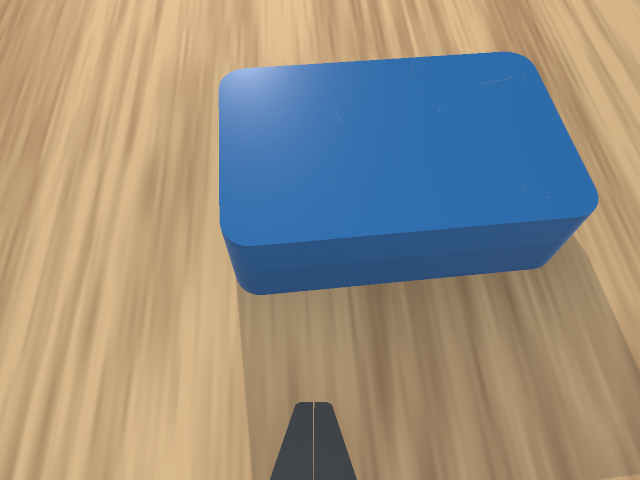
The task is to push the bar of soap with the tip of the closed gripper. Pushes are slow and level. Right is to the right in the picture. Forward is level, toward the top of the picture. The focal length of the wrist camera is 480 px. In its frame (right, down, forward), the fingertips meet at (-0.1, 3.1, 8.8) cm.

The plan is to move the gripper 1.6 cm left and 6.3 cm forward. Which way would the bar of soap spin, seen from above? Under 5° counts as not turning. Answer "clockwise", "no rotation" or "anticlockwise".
clockwise
